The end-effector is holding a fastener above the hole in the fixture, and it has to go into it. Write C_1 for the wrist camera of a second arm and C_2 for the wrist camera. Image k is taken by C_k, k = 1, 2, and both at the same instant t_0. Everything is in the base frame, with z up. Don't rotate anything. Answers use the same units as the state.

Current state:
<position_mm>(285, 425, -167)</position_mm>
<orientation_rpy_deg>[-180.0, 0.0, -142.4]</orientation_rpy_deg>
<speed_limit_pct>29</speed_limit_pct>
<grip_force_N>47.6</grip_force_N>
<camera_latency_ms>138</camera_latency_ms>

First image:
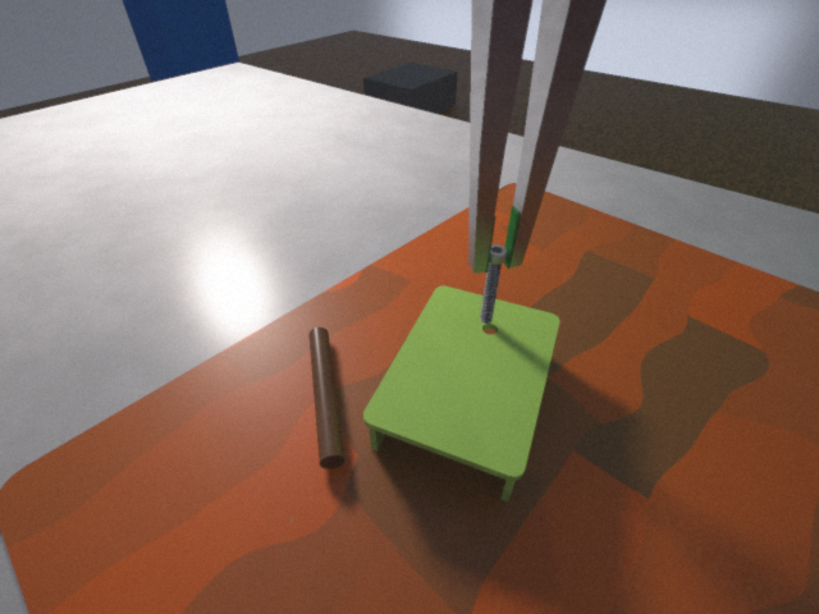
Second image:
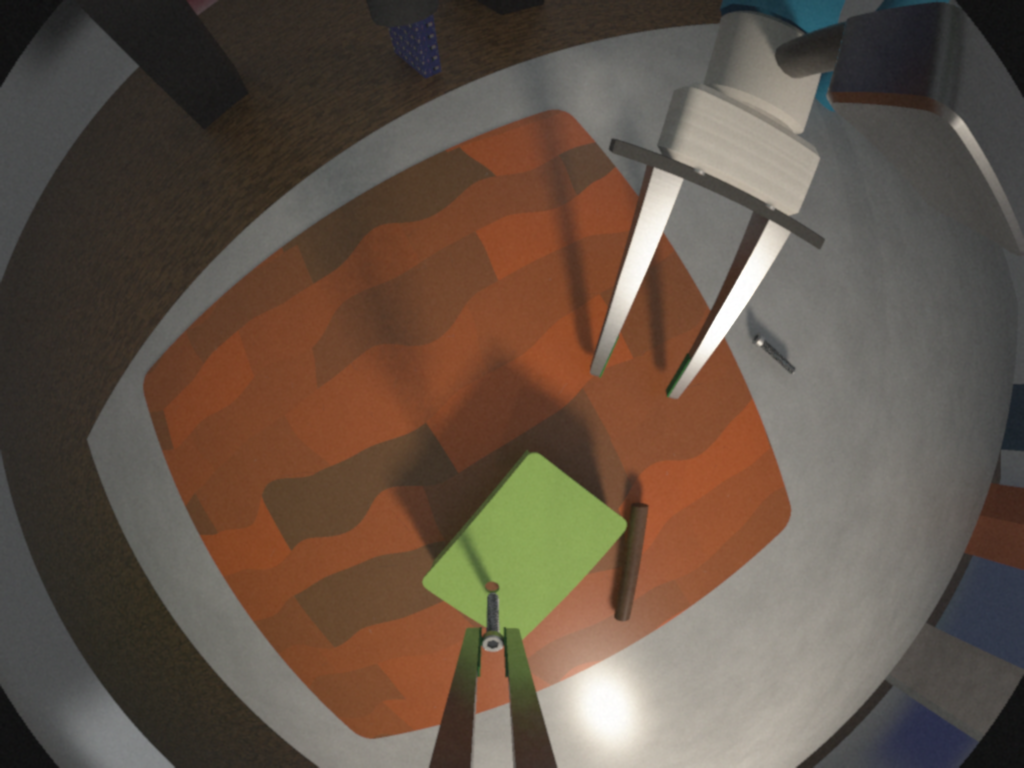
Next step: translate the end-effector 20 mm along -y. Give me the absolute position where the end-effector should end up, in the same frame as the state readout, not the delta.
(285, 405, -167)

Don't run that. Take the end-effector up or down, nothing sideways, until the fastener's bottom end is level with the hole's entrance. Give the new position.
(285, 425, -169)
